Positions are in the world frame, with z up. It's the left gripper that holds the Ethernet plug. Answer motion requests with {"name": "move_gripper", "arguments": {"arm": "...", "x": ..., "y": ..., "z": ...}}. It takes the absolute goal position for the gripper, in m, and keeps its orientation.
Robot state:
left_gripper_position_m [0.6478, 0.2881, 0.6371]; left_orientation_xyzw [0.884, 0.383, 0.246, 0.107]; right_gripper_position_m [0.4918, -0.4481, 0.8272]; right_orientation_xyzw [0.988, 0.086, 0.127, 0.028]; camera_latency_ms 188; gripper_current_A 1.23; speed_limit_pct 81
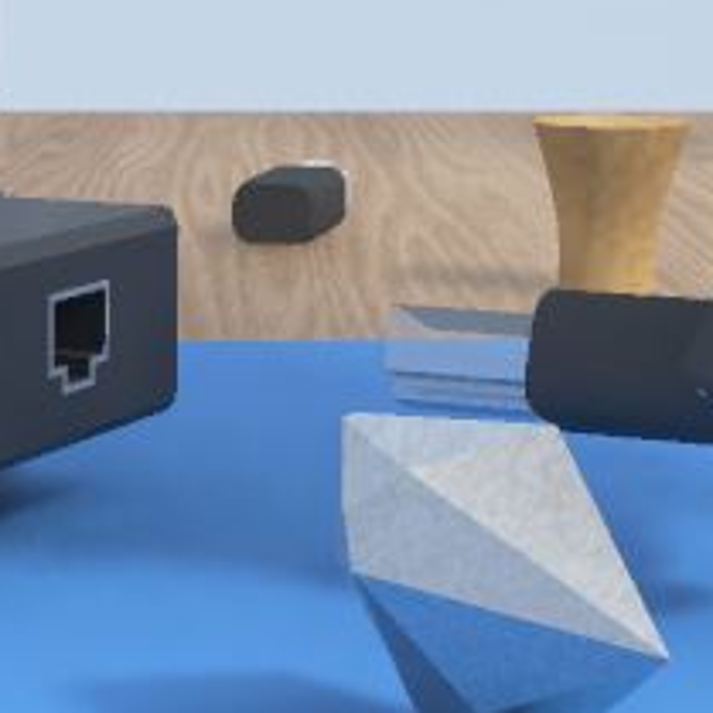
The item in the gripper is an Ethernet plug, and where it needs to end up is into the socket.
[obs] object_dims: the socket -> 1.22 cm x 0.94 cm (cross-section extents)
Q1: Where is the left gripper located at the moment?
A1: [0.6478, 0.2881, 0.6371]
